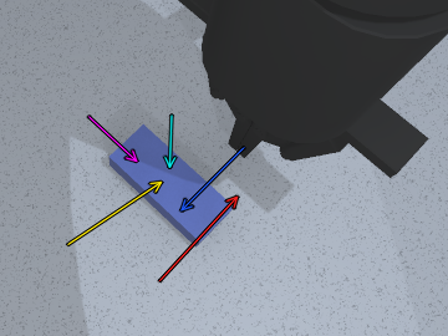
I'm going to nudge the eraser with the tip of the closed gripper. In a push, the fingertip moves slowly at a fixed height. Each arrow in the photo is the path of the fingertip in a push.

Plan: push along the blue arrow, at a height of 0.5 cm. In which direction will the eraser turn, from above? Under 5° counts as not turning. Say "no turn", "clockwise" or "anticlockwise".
clockwise
